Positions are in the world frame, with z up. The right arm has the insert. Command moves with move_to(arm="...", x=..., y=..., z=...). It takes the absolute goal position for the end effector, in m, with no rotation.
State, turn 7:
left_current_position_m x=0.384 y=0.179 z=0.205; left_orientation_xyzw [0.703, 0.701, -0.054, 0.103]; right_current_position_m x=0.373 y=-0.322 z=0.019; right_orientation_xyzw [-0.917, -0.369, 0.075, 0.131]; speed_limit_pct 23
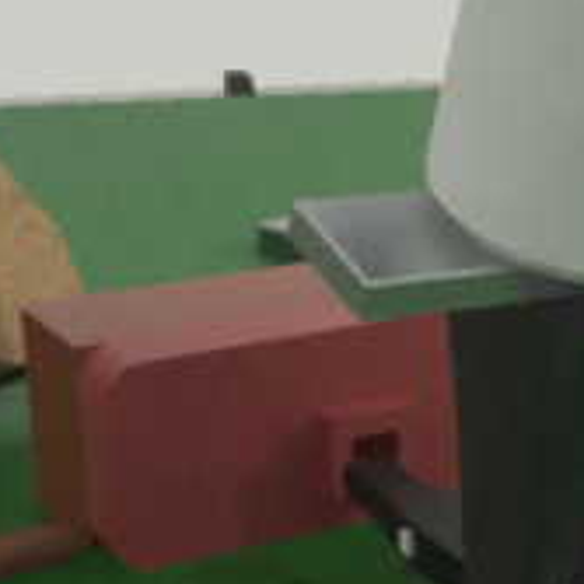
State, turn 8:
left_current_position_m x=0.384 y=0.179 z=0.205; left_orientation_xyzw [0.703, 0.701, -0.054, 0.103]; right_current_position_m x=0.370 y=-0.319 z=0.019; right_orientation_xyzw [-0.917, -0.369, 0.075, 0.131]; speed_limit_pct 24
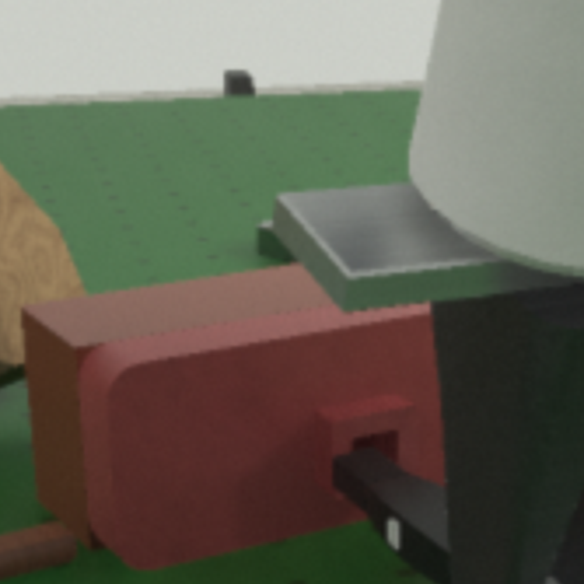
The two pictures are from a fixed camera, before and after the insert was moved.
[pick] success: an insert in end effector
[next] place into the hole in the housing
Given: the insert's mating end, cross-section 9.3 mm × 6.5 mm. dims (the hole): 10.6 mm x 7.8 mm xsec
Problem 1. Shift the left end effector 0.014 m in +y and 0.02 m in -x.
move_to(arm="left", x=0.364, y=0.193, z=0.205)
